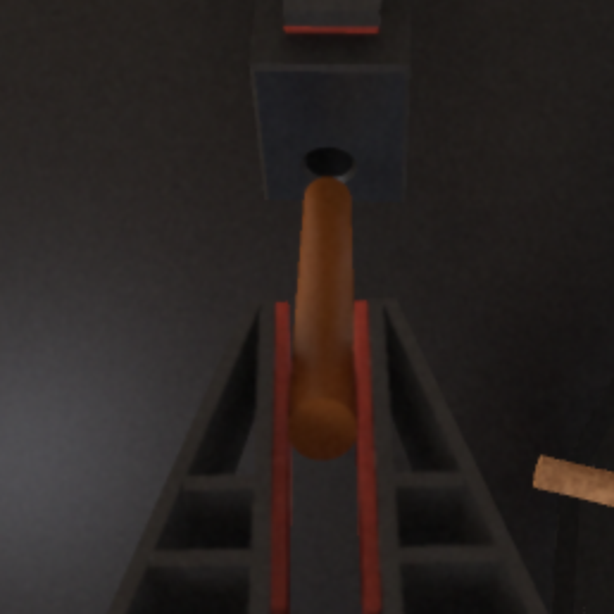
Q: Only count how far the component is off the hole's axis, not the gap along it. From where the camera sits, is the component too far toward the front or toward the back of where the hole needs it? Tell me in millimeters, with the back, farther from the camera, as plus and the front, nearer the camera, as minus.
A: -3 mm

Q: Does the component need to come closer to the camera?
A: No.

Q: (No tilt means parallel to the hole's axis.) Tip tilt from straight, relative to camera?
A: 32° away from the camera.
